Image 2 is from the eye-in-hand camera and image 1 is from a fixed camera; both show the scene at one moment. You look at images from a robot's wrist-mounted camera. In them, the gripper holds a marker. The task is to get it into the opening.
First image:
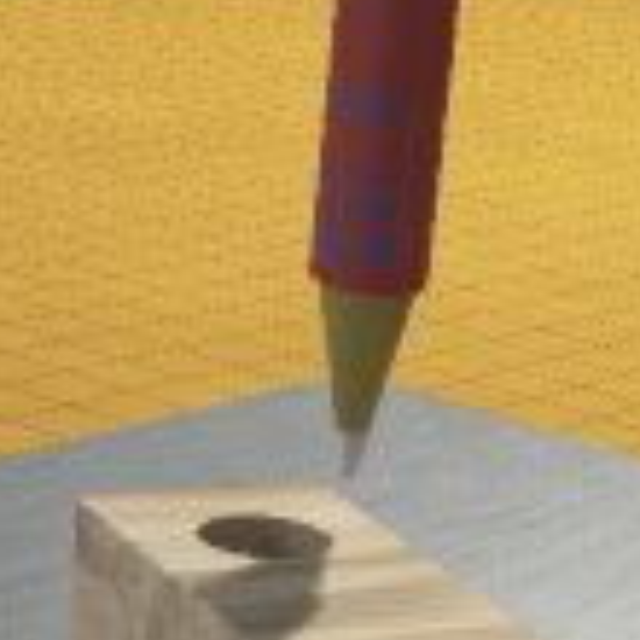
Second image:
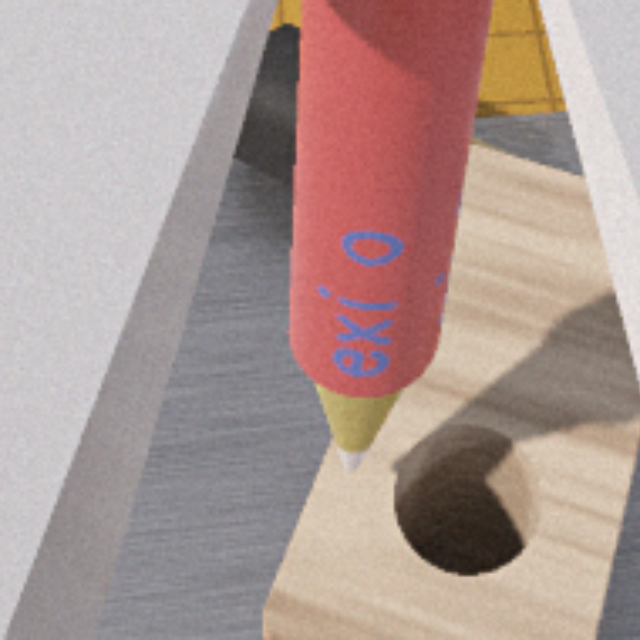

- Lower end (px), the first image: (347, 476)
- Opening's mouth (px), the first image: (264, 536)
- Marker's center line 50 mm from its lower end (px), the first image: (379, 171)
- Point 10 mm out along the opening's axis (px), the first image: (269, 475)
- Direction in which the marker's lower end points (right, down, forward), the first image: [-0.12, 0.94, 0.33]
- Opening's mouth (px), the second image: (467, 496)
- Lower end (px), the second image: (351, 464)
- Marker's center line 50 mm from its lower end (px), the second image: (373, 243)
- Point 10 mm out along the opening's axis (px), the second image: (472, 464)
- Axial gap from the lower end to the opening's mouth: 7.4 mm
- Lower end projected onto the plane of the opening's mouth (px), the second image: (351, 489)
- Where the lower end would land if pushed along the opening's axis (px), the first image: (343, 521)
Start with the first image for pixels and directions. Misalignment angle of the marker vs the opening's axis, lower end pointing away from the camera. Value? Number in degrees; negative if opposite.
4
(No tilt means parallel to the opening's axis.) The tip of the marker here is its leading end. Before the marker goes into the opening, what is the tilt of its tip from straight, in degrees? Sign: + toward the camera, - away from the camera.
-4°
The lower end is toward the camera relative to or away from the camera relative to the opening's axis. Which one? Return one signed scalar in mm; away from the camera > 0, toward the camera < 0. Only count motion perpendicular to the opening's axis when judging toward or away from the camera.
11.2
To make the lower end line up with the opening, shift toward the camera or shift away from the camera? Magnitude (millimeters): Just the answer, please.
Toward, 11.2 mm
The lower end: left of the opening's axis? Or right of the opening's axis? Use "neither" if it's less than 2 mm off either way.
Right
